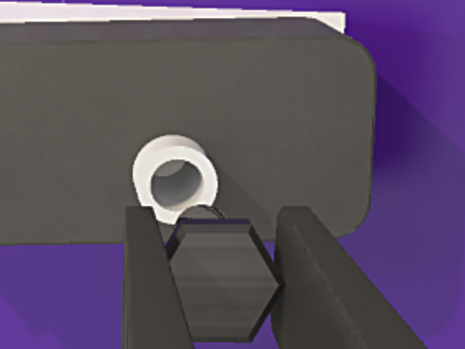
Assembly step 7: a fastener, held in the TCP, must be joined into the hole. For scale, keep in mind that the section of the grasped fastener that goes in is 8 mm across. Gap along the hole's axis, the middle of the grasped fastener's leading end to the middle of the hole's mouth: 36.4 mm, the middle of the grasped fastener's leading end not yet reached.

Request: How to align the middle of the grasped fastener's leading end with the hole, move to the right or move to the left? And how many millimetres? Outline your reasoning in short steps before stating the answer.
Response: Leading end at (201, 232), hole at (177, 185)
Gap along the axis ≈ 36.4 mm
Pushed straight in, it lands at (174, 170)
Its miss has a component of 3.4 px to the left
Scale that way ≈ 6.15 px/mm
Offset = 3.4 / 6.15 = 0.6 mm
Answer: right, 0.6 mm

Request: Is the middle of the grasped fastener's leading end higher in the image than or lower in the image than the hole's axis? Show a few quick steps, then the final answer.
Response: Leading end at (201, 232), hole at (177, 185)
Gap along the axis ≈ 36.4 mm
Pushed straight in, it lands at (174, 170)
Its miss has a component of 15.0 px toward the top of the picture
Scale that way ≈ 5.97 px/mm
Offset = 15.0 / 5.97 = 2.5 mm
Answer: higher

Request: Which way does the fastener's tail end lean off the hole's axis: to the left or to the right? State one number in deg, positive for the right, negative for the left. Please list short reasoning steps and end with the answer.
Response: Leading end at (201, 232)
30 mm back along its center line: (212, 267)
If it were straight, that would be at (234, 306)
The difference has a component of 23.4 px to the left
At about 8.89 px/mm, that's 23.4 / 8.89 = 2.6 mm
Its tail end leans asin(2.6 / 30) = 5° that way, so its leading end points to the right
Answer: -5

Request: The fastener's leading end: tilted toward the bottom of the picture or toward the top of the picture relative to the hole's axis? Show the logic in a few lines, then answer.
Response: Leading end at (201, 232)
30 mm back along its center line: (212, 267)
If it were straight, that would be at (234, 306)
The difference has a component of 37.0 px toward the top of the picture
At about 8.46 px/mm, that's 37.0 / 8.46 = 4.4 mm
Its tail end leans asin(4.4 / 30) = 8° that way, so its leading end points toward the bottom of the picture
Answer: down
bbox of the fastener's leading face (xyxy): [173, 204, 230, 260]
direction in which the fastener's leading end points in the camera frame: [0.11, -0.09, 0.99]
